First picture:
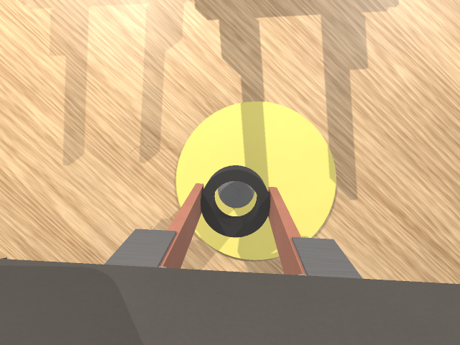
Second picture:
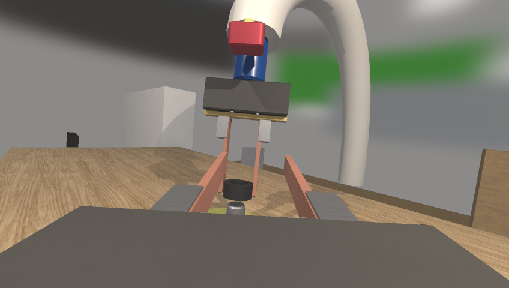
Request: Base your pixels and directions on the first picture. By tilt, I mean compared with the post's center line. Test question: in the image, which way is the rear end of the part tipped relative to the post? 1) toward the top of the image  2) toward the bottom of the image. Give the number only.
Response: 2

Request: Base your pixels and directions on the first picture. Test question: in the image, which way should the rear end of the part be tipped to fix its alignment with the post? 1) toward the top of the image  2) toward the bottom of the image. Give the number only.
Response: 1

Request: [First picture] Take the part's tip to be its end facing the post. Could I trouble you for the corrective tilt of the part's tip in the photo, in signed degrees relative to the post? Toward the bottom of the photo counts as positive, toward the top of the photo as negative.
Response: +4°

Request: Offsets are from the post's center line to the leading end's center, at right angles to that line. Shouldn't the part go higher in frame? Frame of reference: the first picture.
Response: Yes

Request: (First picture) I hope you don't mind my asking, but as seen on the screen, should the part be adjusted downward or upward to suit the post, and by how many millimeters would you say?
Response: Upward, 2.1 mm
